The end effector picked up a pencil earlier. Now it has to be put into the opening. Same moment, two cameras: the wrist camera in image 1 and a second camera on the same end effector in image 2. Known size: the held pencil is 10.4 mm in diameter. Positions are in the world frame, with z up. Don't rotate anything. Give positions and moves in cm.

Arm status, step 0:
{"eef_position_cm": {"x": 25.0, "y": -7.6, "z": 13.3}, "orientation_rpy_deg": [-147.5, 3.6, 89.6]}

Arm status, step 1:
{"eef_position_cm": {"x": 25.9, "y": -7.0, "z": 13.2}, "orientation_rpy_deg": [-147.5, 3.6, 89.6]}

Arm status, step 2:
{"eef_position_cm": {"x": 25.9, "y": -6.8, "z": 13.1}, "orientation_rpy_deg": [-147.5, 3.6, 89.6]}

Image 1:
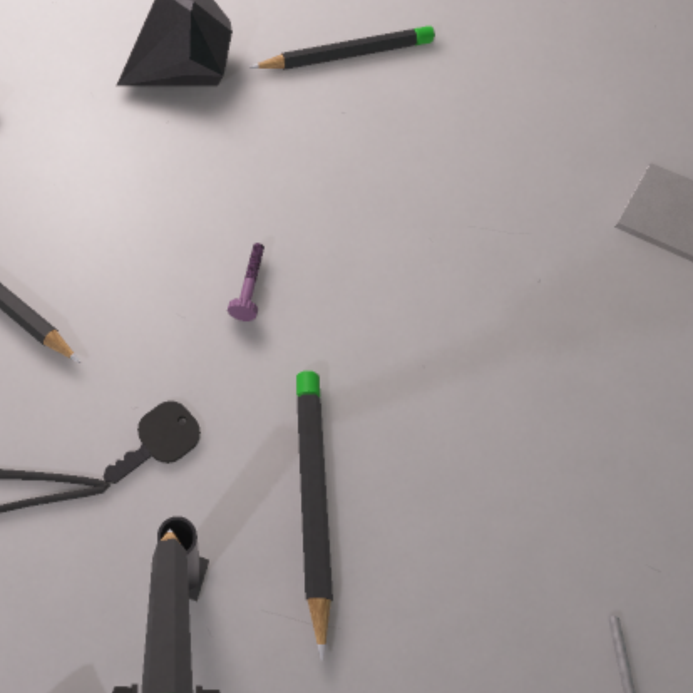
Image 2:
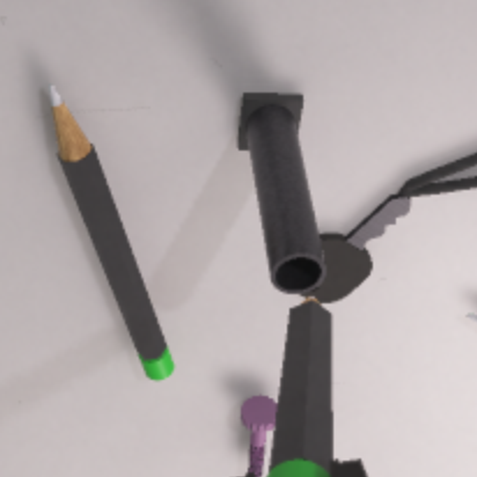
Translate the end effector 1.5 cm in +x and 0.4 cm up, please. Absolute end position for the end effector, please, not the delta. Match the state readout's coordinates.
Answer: {"x": 27.4, "y": -6.8, "z": 13.5}
